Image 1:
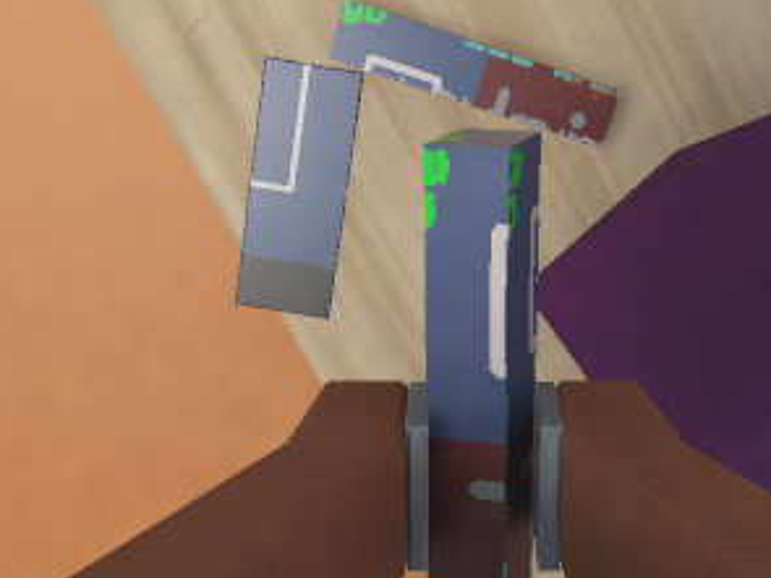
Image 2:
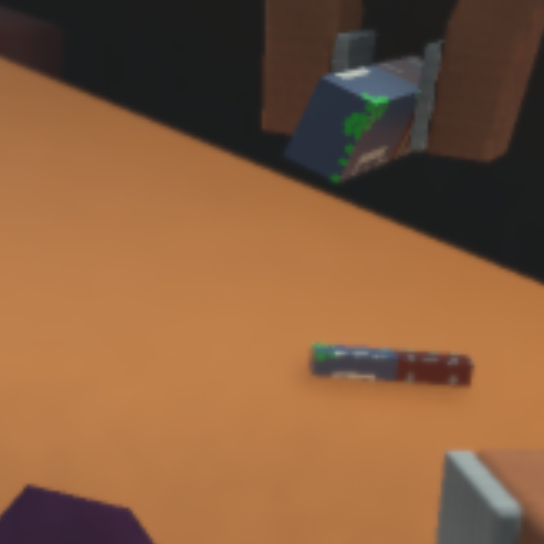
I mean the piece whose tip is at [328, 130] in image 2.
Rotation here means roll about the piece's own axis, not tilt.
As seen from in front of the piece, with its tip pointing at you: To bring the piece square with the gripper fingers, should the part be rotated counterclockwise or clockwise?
counterclockwise
